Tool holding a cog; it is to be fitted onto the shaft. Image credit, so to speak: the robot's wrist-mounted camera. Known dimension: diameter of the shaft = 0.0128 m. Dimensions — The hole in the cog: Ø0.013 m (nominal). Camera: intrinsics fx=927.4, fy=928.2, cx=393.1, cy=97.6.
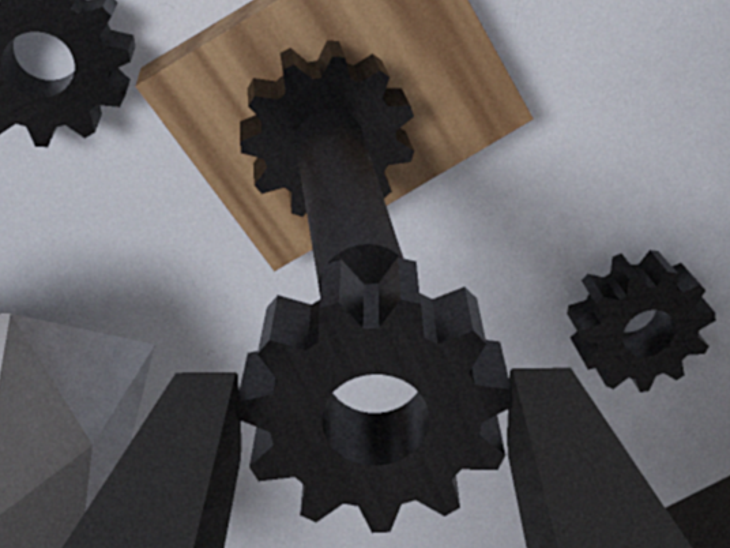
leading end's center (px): (375, 370)
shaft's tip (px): (364, 284)
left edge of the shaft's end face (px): (319, 295)
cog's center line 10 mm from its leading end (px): (375, 419)
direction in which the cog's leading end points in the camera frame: [-0.03, -0.31, 0.95]
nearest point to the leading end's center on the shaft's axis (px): (375, 328)
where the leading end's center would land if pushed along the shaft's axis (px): (364, 324)
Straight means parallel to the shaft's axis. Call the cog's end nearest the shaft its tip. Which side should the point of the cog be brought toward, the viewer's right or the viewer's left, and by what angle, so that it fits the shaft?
The viewer's left, 7°
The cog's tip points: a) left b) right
b
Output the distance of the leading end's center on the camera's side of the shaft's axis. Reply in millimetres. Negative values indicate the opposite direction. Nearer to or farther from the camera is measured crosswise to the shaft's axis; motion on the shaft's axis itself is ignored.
-6
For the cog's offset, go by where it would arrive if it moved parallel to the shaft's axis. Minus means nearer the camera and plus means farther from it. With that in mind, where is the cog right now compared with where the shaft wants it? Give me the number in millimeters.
+6 mm
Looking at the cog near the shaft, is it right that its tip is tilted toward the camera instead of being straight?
No
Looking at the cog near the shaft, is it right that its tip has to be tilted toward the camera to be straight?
Yes
